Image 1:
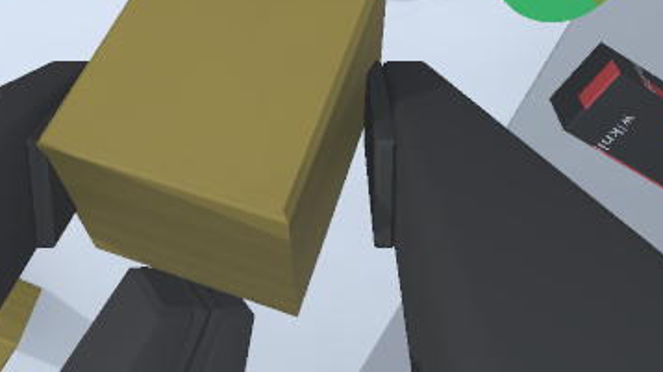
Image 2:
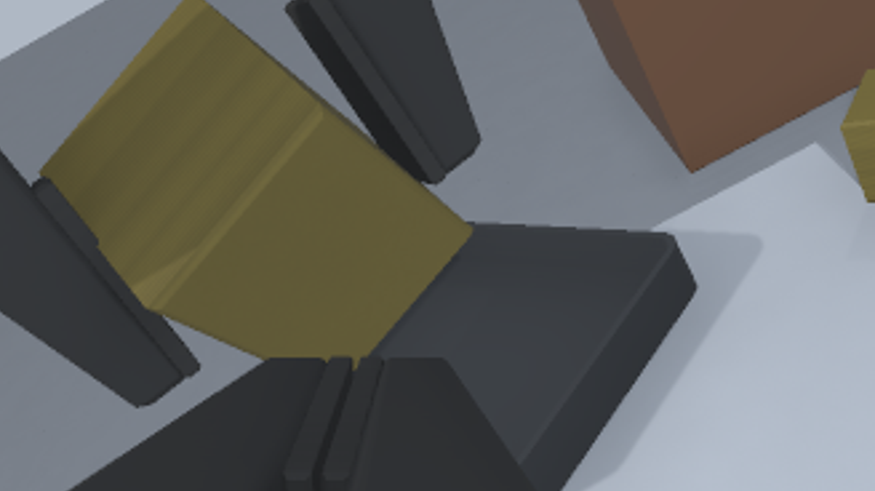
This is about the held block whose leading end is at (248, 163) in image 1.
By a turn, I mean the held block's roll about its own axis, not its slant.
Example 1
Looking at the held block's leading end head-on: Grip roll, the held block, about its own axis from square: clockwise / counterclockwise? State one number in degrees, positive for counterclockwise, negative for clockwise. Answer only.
18
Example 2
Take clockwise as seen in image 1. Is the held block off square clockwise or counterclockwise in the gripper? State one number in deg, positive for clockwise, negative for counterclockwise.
18
